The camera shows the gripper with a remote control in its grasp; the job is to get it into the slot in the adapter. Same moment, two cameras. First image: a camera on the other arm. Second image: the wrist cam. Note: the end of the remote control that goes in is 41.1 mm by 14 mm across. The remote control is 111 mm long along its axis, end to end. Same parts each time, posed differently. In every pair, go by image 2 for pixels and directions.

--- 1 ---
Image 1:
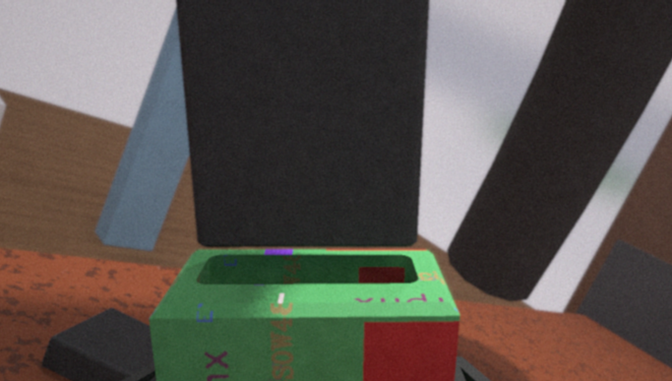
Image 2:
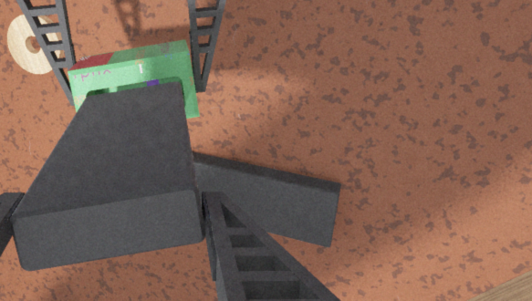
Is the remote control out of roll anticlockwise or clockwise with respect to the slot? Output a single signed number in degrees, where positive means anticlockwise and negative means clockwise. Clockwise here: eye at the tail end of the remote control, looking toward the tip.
0
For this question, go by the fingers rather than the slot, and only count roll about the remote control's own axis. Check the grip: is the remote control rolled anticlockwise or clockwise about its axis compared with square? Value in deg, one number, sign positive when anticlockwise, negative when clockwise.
10
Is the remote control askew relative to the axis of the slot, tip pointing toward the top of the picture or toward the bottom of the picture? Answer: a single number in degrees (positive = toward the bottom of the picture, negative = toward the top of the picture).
0
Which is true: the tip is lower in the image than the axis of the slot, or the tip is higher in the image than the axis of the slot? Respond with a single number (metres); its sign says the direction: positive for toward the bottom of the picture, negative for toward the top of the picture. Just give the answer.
0.0000
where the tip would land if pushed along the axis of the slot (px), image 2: [135, 100]

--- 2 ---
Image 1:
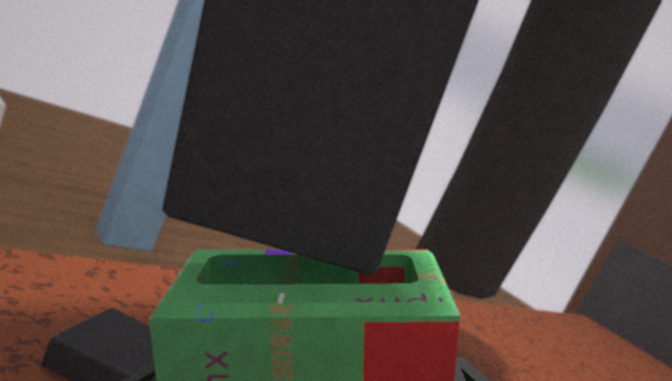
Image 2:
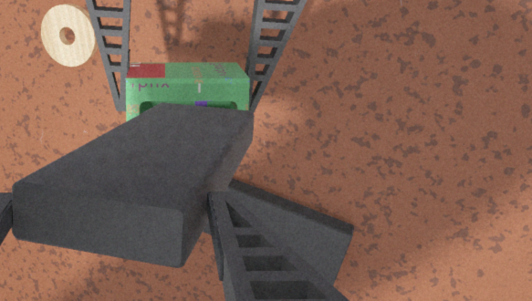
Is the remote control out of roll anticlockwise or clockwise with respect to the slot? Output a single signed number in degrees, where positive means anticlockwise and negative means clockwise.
-2
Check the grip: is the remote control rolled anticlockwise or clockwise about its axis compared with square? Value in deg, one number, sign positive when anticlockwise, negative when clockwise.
-2
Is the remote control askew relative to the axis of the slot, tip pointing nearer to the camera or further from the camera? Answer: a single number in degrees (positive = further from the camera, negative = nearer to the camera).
8
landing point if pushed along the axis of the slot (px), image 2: [203, 117]
